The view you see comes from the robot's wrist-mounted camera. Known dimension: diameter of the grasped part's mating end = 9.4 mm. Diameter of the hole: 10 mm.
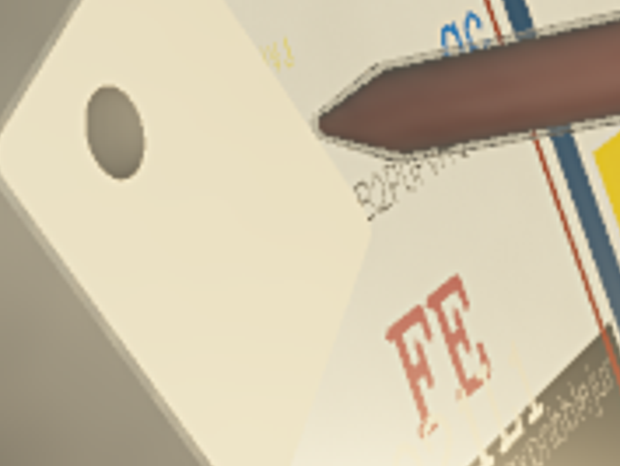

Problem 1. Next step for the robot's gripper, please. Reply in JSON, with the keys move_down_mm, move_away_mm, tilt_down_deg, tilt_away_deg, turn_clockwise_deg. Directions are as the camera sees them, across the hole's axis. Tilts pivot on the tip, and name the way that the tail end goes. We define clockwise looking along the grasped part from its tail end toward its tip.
{"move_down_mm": -4.4, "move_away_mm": 2.9, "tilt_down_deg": -2, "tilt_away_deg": 2, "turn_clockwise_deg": 0}
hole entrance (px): (115, 132)
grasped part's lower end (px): (317, 126)
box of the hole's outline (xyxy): [84, 85, 144, 179]
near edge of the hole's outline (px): (86, 138)
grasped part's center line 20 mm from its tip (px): (494, 91)
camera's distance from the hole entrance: 20.7 cm
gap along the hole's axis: 0.0269 m
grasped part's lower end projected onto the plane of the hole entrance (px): (108, 177)
